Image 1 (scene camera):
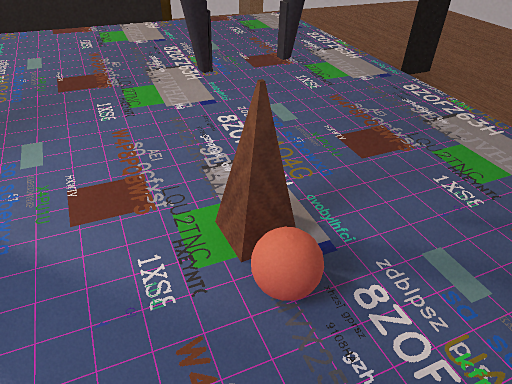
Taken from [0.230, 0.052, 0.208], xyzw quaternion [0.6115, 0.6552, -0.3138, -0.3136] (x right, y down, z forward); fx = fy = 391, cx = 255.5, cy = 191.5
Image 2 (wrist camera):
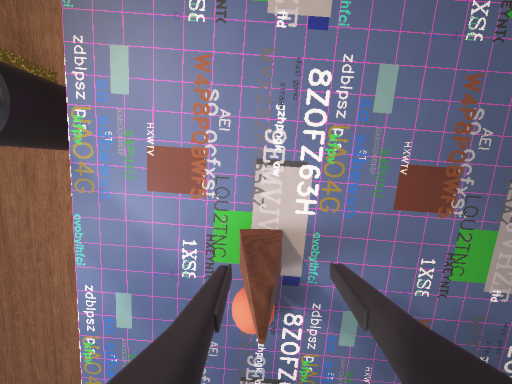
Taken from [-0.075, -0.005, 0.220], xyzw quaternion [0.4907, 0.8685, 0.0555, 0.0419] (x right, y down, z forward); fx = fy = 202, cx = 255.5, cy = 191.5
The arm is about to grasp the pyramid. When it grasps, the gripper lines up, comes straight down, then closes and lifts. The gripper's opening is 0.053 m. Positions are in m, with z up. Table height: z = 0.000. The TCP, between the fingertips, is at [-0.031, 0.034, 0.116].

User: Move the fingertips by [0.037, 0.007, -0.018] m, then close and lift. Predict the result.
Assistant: It's held firmly, and lifts cleanly.

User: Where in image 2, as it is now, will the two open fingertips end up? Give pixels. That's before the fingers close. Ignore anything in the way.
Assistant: [216, 307] and [297, 306]

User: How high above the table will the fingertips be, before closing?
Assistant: 0.099 m

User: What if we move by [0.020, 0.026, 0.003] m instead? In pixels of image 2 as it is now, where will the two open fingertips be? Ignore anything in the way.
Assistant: [254, 325] and [351, 324]

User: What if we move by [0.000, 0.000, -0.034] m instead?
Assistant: [238, 246] and [313, 244]
